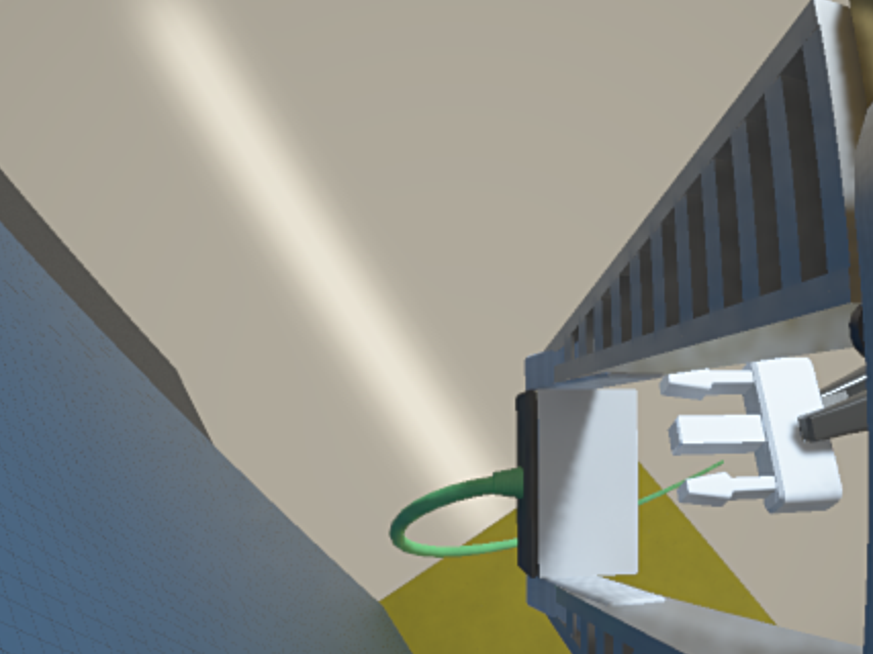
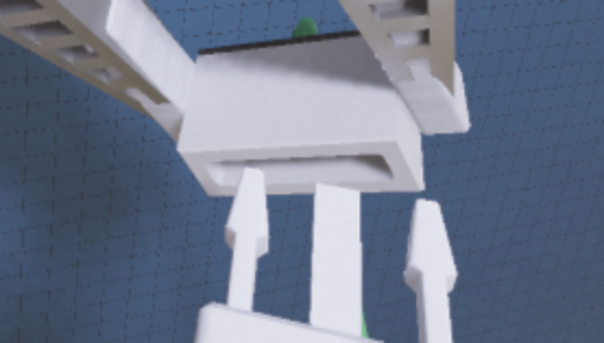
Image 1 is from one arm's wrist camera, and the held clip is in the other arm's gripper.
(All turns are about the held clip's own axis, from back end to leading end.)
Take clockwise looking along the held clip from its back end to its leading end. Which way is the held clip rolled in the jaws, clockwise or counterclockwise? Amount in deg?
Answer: Clockwise, 26.6°
